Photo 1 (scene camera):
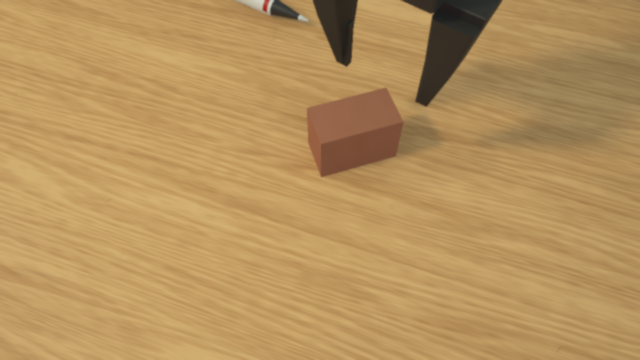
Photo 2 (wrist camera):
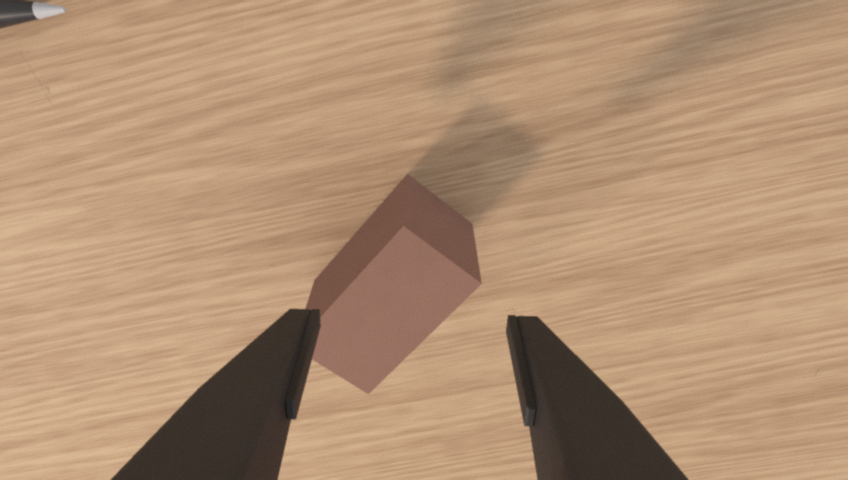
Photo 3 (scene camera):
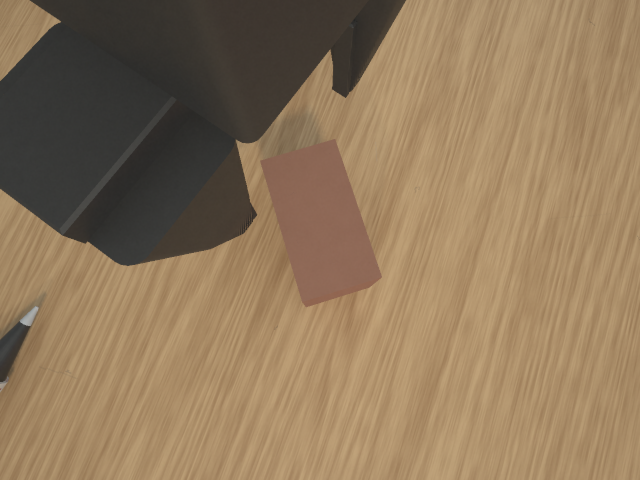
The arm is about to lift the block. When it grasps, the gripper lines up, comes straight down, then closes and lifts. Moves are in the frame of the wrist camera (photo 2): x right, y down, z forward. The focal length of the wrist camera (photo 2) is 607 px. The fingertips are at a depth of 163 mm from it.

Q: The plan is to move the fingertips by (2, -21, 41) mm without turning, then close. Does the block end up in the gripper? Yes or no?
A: Yes

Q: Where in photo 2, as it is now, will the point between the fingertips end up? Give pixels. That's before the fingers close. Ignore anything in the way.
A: (420, 242)

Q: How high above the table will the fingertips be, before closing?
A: 20 mm

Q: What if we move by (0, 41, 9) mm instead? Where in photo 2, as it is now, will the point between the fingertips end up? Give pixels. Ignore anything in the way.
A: (414, 459)

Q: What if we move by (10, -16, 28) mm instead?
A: (445, 258)

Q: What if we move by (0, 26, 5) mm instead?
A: (412, 411)

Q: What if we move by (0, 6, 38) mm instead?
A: (415, 321)
